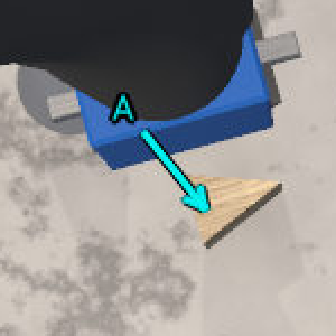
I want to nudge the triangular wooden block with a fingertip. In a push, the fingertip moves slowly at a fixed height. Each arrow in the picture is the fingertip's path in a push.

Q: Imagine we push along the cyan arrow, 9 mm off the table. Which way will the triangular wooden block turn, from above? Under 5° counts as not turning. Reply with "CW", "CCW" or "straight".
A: CCW

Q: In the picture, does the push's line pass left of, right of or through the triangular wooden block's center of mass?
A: Left of it

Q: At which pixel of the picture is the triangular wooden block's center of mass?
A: (224, 204)

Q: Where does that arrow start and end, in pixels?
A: From (144, 133) to (204, 207)
